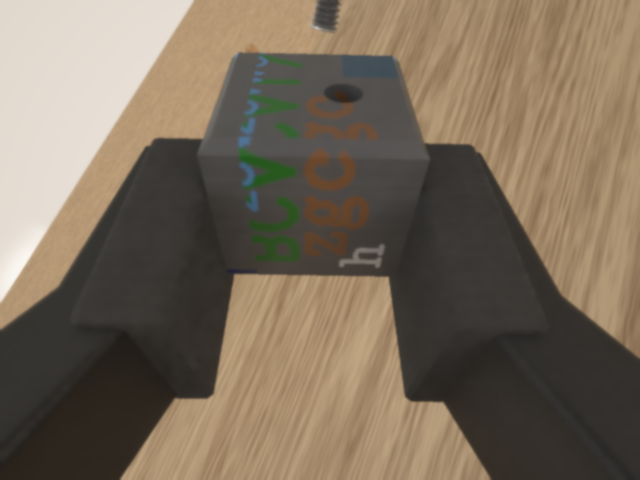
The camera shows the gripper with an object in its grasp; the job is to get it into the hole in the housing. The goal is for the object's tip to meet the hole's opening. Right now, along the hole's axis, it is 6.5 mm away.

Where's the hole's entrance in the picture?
(343, 93)

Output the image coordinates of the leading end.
(323, 29)

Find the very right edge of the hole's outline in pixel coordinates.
(363, 93)

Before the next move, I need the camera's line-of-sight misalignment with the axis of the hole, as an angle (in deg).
63

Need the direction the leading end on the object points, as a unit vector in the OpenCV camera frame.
[-0.21, 0.78, 0.58]

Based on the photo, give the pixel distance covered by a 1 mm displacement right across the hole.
8.6

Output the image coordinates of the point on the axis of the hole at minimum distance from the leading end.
(348, 32)

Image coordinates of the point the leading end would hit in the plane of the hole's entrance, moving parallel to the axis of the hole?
(321, 90)

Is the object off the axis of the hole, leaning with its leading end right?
no

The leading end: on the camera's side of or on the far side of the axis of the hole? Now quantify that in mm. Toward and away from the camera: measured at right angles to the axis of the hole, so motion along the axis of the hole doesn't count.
0.5 mm to the far side

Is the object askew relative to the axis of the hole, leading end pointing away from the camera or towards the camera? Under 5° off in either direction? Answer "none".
towards

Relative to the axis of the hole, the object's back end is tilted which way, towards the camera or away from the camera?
away

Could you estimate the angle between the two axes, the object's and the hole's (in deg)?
16
